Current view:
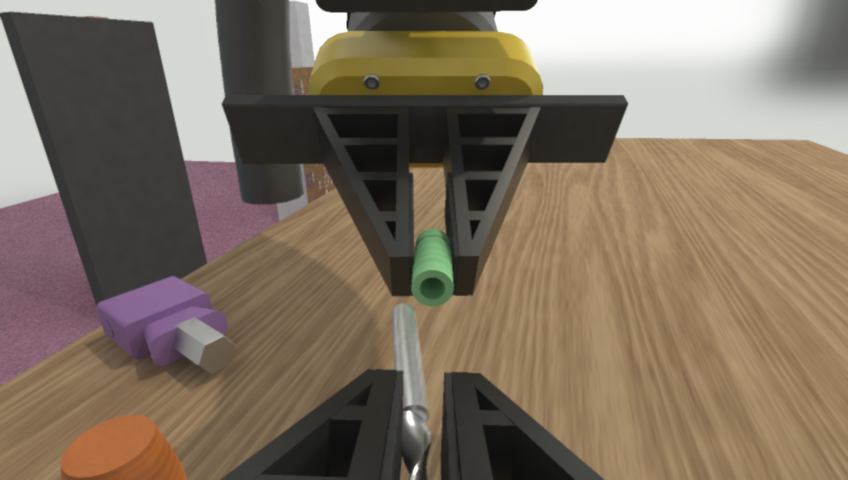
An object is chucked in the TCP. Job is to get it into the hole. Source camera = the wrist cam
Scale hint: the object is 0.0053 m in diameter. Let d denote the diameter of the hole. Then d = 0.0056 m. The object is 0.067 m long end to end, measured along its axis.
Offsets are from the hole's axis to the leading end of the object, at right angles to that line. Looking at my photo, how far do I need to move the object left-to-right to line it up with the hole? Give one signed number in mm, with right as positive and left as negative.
+6.0 mm
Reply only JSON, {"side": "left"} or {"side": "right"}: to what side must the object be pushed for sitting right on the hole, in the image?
{"side": "right"}
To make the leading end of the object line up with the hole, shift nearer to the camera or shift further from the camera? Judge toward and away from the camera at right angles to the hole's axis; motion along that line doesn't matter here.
nearer
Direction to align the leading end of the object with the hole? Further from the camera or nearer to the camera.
nearer
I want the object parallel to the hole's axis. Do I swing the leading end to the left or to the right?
right
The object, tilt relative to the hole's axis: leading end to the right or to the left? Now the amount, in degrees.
7° left
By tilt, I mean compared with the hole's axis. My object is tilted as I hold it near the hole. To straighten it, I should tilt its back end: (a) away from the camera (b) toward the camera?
b
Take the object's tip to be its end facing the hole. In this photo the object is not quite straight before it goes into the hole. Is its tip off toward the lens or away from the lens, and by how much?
Toward the lens, 2°
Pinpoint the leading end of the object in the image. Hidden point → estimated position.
x=403, y=312
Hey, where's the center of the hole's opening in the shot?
x=432, y=288
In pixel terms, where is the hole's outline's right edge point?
x=445, y=289
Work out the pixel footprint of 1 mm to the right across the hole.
4.6
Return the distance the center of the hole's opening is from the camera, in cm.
10.2 cm
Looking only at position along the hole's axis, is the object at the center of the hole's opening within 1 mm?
yes
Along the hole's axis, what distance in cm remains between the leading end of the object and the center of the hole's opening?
0.09 cm
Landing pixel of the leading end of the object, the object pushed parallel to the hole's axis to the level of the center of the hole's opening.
x=403, y=309
